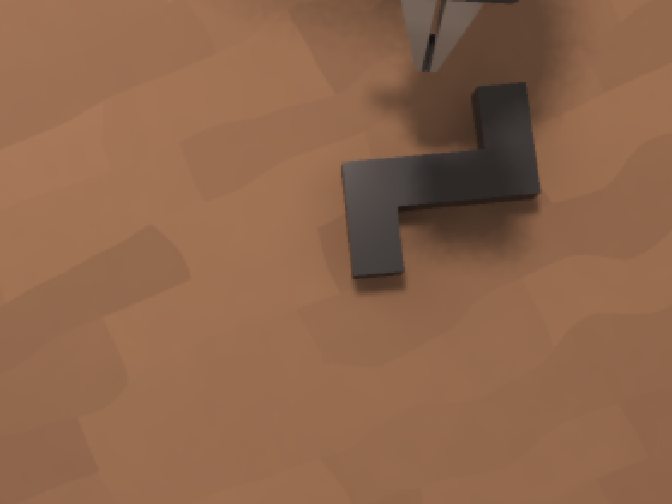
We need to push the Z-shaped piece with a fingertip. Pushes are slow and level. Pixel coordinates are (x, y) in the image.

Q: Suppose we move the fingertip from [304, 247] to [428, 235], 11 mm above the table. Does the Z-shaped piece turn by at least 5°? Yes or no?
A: Yes
